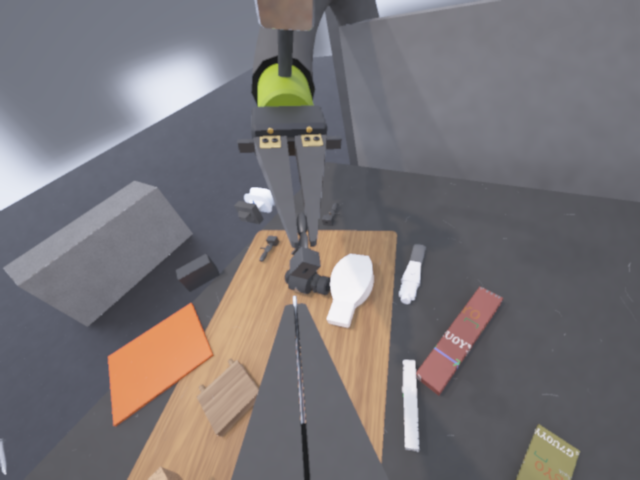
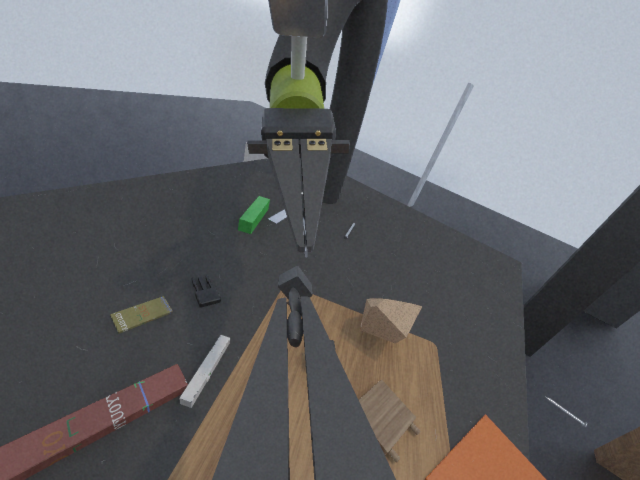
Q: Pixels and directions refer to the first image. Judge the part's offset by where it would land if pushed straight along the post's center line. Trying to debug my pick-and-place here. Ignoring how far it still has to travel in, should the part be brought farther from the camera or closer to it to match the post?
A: Closer
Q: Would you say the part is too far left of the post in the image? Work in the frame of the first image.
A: No
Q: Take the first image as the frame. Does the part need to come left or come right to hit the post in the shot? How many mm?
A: Left, 7.0 mm
